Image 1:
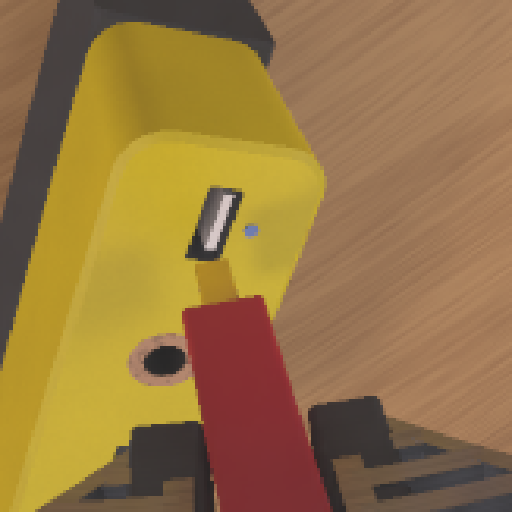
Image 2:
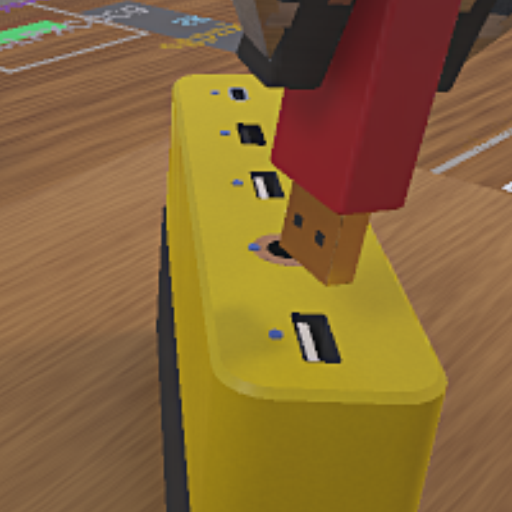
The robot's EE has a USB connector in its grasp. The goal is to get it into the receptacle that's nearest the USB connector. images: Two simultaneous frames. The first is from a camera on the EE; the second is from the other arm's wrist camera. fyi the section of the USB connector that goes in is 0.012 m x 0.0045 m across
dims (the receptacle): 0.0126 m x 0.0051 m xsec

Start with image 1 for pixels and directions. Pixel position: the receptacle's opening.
x=214, y=225

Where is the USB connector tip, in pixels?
x=216, y=294

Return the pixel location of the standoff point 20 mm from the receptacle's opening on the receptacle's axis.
x=249, y=316

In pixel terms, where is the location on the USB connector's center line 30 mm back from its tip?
x=255, y=452

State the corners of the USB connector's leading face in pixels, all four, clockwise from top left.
x=193, y=262, x=227, y=256, x=238, y=324, x=205, y=329

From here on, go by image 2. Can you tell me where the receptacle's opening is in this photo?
x=315, y=336

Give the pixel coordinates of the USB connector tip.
x=314, y=264

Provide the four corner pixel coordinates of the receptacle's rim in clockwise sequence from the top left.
x=289, y=312, x=325, y=313, x=343, y=363, x=303, y=362

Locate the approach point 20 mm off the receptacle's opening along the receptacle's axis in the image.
x=334, y=205

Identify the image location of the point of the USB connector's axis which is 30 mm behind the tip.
x=364, y=52

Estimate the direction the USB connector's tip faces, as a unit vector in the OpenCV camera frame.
[-0.05, 0.87, 0.50]

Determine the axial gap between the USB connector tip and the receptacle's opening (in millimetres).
8.3 mm

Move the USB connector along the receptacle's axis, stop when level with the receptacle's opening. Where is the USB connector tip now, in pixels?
x=307, y=314

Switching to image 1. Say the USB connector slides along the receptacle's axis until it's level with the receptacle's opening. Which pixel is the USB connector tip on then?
x=203, y=258

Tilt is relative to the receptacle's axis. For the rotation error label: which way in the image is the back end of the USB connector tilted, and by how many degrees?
Left, 3°

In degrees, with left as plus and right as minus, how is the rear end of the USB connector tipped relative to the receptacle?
+3°

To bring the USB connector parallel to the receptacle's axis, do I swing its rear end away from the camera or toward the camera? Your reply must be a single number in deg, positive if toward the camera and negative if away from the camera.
-3

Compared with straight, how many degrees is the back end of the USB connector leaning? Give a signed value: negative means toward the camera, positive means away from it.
-3°

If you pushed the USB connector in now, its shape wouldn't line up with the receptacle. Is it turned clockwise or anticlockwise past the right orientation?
It's turned anticlockwise past it.

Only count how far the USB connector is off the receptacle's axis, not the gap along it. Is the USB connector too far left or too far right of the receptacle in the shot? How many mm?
Left, 2.9 mm

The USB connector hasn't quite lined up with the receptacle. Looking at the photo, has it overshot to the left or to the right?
It has overshot to the left.

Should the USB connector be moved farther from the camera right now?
No
